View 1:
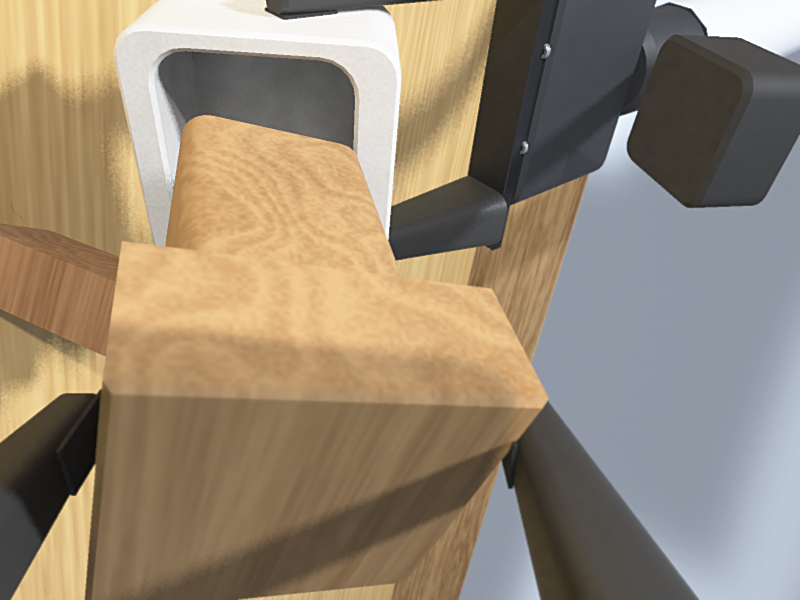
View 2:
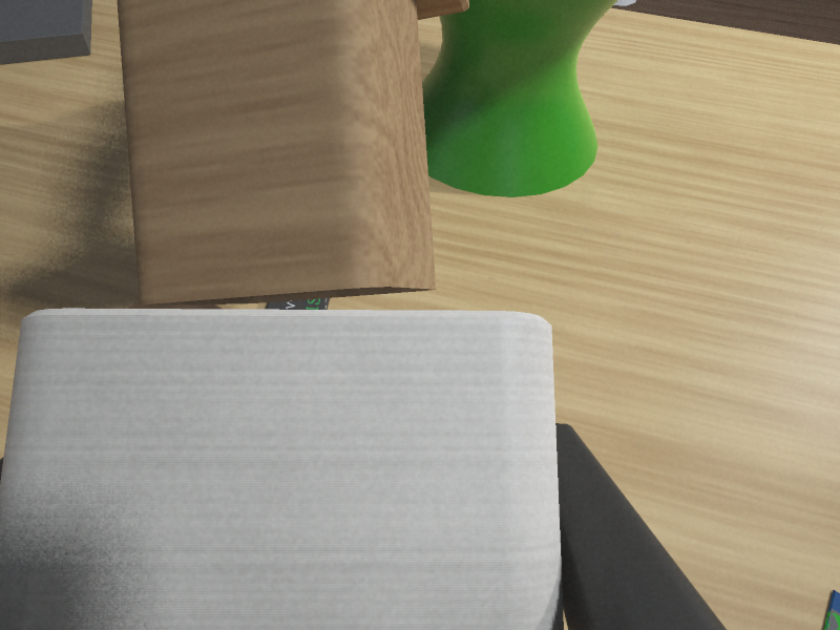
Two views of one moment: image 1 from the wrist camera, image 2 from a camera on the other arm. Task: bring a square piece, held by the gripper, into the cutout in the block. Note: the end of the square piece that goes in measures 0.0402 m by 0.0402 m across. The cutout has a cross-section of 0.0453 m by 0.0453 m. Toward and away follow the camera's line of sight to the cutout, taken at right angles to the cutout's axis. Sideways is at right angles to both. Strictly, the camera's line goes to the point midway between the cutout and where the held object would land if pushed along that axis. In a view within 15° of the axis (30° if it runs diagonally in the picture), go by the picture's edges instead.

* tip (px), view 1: [261, 204]
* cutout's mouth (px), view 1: [259, 153]
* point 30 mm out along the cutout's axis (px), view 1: [239, 217]
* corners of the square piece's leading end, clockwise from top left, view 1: [185, 109], [364, 149], [318, 276], [163, 258]
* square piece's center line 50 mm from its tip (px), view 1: [282, 359]
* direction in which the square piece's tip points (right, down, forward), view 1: [-0.24, -0.68, 0.69]
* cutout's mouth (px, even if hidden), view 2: [357, 347]
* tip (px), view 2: [303, 296]
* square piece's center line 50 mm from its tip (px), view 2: [283, 6]
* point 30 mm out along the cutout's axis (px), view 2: [360, 183]
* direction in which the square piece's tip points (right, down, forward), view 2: [0.07, 1.00, 0.01]
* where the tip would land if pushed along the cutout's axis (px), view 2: [301, 346]
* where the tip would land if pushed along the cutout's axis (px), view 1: [266, 187]
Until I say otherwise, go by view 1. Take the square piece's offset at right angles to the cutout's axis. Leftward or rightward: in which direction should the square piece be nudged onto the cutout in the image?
Leftward
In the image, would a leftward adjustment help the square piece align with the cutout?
Yes
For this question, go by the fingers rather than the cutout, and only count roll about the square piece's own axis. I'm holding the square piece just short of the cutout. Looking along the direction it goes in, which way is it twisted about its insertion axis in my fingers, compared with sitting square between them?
Clockwise
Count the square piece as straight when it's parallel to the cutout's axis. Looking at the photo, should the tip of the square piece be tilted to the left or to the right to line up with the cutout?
To the right.
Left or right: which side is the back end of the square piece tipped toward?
Right
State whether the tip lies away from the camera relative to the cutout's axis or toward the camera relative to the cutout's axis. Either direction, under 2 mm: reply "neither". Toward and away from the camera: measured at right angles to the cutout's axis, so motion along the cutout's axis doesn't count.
away
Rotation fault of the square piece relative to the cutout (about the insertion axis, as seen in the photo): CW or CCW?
CW
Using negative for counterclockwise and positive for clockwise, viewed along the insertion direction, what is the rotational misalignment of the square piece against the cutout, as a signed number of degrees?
+16°
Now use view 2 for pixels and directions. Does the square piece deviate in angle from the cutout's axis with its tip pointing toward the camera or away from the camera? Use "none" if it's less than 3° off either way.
away
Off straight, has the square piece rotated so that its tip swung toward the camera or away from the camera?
Away from the camera
